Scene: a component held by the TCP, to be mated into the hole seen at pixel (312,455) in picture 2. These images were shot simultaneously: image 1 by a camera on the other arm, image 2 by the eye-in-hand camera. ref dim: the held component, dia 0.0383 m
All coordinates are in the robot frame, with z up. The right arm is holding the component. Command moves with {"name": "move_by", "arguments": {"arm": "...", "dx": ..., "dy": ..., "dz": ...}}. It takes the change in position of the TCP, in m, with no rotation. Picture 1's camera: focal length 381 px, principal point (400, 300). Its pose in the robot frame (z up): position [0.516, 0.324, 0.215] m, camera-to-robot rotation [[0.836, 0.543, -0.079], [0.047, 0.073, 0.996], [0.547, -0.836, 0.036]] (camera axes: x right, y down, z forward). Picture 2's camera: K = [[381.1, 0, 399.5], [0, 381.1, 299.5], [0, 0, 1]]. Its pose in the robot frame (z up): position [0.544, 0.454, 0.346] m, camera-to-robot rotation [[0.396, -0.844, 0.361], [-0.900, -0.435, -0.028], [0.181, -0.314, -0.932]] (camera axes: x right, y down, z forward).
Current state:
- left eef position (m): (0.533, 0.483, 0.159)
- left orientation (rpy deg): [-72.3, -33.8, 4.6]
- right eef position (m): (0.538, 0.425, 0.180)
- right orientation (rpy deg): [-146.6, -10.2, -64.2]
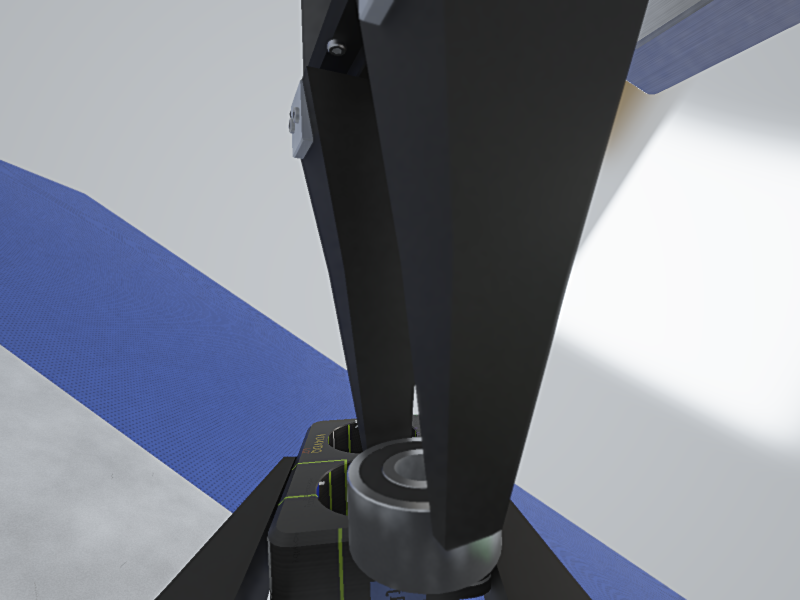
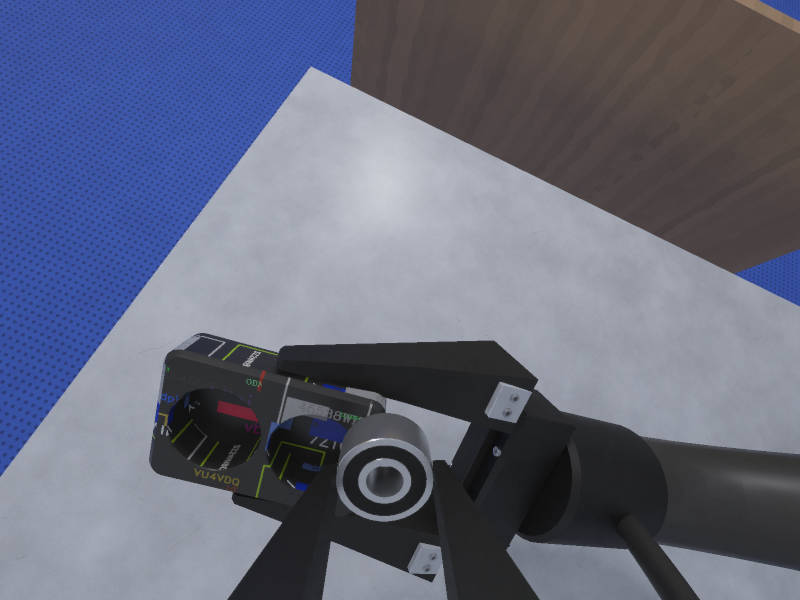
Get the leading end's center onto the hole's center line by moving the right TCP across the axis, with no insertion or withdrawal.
{"name": "move_by", "arguments": {"arm": "right", "dx": -0.014, "dy": 0.028, "dz": -0.006}}
